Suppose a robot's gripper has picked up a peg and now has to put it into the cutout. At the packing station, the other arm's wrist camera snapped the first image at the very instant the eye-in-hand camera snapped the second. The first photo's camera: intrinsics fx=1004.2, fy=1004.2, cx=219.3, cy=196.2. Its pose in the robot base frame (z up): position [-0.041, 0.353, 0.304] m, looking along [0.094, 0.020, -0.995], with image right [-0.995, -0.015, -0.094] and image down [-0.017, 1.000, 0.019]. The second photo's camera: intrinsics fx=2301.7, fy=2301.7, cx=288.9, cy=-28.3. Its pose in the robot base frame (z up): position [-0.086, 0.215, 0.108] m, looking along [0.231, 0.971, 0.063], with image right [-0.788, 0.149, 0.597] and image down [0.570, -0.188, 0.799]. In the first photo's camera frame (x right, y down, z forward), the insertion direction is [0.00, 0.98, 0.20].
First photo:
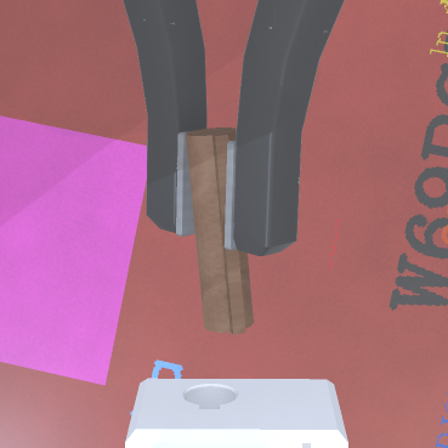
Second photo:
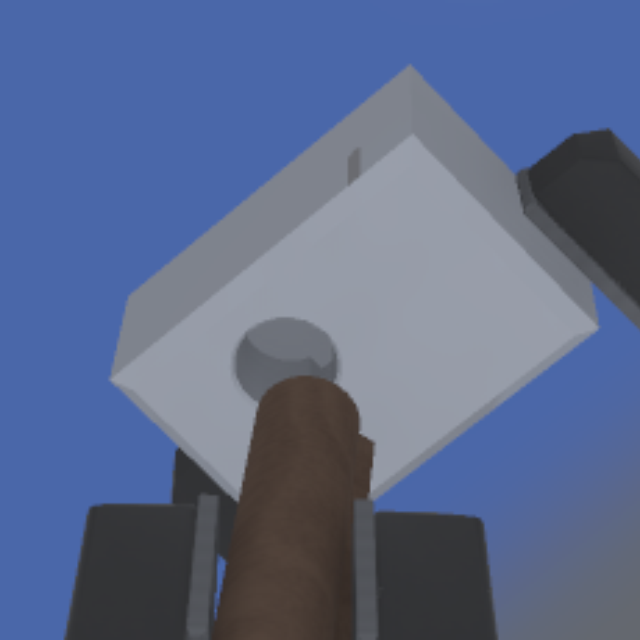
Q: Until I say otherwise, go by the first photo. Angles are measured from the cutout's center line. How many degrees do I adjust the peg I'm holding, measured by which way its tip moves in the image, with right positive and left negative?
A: -5°
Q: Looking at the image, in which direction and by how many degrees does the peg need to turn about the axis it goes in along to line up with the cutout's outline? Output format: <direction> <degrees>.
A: clockwise 19
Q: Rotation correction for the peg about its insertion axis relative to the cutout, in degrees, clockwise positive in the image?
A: +19
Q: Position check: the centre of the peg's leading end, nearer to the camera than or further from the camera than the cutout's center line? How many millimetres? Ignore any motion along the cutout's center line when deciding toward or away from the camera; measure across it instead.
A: Further, 0.1 mm
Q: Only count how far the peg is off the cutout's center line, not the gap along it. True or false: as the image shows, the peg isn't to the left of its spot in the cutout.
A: True
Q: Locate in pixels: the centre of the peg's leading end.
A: x=228, y=323
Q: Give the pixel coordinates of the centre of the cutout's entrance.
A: x=210, y=394
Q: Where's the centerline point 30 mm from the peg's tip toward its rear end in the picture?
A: x=211, y=136
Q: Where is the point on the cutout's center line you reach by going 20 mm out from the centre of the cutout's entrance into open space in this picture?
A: x=209, y=273
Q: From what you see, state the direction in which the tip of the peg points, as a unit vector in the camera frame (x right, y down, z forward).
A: [0.09, 0.98, 0.20]
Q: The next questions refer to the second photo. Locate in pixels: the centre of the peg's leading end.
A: x=308, y=420
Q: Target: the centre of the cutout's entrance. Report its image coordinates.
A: x=286, y=367
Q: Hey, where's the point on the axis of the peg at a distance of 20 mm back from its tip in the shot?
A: x=280, y=590
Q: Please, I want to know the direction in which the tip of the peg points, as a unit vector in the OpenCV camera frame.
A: [0.10, -0.39, 0.92]
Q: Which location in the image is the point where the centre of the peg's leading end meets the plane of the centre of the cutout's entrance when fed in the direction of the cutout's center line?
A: x=312, y=344
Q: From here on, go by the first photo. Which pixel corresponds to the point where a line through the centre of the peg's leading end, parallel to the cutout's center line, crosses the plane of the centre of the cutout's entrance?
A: x=228, y=394
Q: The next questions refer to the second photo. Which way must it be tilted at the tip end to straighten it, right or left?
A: left
